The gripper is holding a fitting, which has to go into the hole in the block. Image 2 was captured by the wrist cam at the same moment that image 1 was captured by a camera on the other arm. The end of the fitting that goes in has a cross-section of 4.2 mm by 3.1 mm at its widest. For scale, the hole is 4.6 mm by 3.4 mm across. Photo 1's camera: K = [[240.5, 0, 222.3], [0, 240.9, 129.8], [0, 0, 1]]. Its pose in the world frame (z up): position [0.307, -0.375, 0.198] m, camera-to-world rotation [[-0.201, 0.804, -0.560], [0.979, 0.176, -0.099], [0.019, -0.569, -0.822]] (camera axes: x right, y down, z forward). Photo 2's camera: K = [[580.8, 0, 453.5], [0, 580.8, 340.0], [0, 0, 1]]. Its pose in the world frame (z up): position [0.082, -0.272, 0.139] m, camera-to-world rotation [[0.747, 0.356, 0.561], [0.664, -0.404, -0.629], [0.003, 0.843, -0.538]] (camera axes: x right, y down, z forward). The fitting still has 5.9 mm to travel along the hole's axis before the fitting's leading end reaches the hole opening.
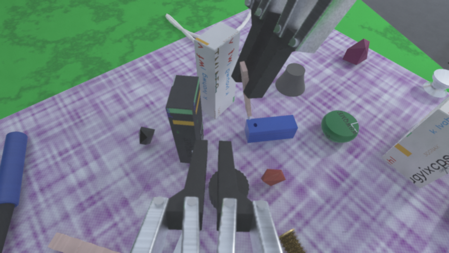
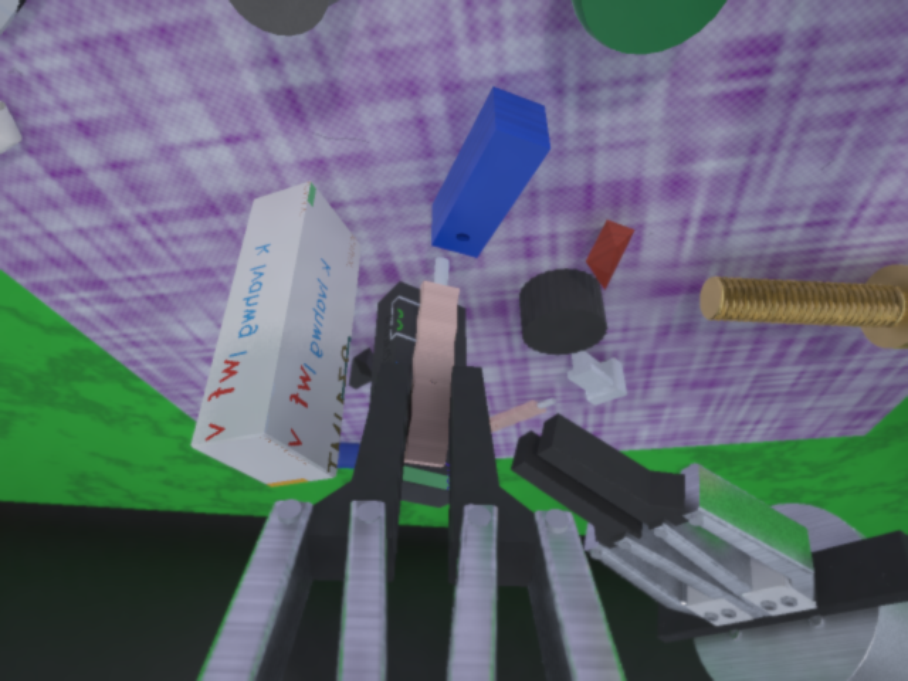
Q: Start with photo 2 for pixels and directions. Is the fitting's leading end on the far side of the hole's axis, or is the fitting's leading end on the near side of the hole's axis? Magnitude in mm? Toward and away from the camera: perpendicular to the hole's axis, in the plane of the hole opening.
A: far side, 3.5 mm
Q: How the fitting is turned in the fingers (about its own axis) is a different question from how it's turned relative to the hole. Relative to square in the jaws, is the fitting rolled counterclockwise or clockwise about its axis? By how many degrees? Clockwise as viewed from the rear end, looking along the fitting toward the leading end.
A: Can't tell exactly from this view: probably between 38 deg clockwise and 4 deg clockwise. A closer look or another angle would help.
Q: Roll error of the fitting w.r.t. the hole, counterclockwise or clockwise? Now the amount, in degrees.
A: Hard to tell from this view: somewhere between 12 deg clockwise and 23 deg counterclockwise. A closer look or another angle would help.
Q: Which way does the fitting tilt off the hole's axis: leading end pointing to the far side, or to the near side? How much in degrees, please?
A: near side, 9 deg
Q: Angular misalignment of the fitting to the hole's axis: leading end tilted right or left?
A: right
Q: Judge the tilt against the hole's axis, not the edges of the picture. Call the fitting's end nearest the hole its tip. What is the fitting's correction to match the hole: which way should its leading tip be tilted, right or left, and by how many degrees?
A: Left, 4 degrees
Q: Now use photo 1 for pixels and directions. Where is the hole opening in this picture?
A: (255, 125)
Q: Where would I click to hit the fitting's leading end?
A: (249, 117)
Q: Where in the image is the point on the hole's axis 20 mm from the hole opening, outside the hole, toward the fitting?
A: (258, 111)
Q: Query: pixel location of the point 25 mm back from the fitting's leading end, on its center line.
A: (247, 100)
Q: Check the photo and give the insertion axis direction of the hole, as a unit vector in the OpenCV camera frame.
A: [-0.02, 0.57, 0.82]
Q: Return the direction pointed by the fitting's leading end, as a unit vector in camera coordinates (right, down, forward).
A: [0.15, 0.55, 0.82]
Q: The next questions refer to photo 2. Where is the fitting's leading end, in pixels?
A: (442, 260)
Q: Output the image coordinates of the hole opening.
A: (463, 237)
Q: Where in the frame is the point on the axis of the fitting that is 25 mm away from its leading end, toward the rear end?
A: (435, 335)
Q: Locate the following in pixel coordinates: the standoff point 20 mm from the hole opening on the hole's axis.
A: (463, 290)
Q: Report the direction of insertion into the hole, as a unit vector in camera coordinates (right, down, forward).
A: [0.00, -0.84, 0.54]
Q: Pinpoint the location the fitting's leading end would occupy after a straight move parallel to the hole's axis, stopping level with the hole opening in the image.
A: (442, 245)
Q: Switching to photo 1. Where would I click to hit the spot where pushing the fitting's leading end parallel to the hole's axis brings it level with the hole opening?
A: (248, 121)
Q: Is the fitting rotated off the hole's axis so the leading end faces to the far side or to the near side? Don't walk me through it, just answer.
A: far side
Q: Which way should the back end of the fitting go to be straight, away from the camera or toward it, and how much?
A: Away from the camera, 3 degrees.
